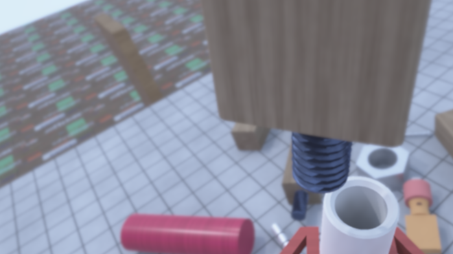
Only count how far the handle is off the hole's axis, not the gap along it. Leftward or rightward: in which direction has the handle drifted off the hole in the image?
Leftward
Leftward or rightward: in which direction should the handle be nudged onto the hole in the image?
Rightward
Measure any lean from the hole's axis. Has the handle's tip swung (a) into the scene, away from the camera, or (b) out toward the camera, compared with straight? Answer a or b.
b
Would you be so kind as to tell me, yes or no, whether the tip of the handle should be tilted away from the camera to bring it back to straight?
Yes
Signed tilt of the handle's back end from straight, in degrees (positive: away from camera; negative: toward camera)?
+3°
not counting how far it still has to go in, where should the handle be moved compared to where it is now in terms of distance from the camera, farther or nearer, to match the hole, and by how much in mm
farther, 3 mm
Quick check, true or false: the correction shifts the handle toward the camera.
False
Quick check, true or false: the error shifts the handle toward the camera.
True
